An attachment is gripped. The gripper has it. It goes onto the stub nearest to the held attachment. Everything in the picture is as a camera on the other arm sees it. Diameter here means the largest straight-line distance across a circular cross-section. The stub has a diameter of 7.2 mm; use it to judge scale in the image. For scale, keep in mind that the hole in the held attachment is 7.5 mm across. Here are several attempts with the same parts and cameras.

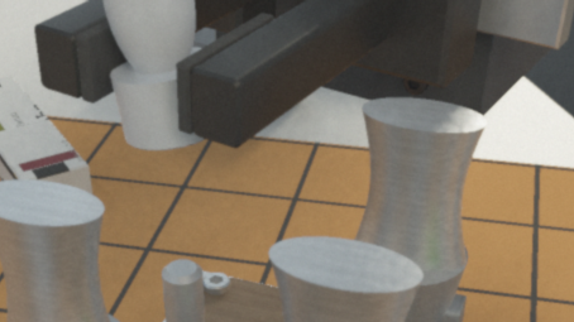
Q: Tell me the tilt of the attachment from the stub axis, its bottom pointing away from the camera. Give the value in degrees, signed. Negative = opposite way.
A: -6.4
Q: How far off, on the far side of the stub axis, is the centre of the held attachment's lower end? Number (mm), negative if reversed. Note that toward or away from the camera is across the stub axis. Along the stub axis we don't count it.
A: -1.2
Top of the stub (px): [181, 267]
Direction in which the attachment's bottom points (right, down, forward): [0.16, 0.83, 0.53]

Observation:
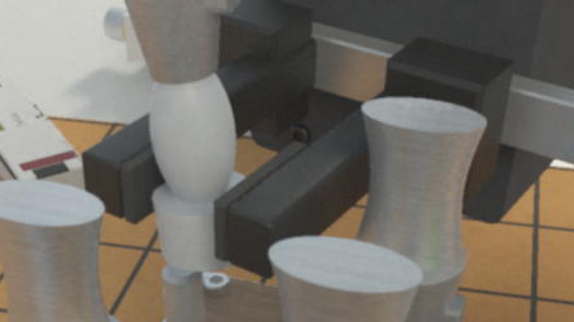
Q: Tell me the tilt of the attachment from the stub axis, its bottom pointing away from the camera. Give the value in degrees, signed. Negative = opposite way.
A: -3.7
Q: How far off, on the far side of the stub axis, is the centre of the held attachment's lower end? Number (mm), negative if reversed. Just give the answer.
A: -4.5
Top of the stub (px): [181, 267]
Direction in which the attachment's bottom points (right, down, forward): [0.11, 0.82, 0.57]

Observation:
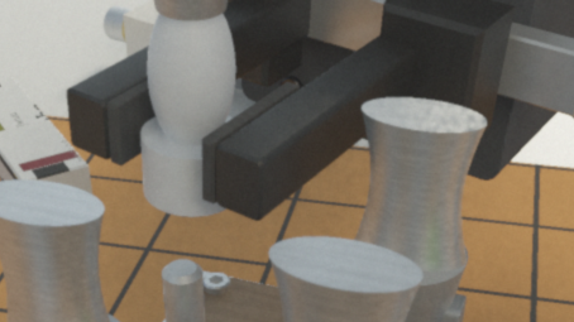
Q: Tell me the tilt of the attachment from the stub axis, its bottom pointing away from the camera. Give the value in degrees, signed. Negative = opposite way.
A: 1.7
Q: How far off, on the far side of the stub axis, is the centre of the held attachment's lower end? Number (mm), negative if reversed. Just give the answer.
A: -2.6
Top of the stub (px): [181, 267]
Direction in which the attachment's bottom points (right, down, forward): [-0.02, 0.77, 0.64]

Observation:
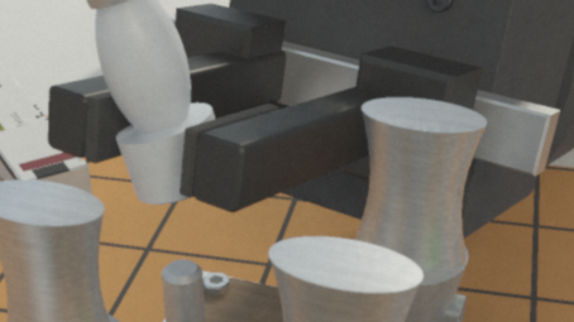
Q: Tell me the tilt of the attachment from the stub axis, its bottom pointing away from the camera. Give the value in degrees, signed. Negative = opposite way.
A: -10.2
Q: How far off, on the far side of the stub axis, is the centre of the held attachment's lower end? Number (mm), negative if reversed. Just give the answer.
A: -0.1
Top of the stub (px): [181, 267]
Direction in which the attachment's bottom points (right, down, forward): [0.28, 0.84, 0.47]
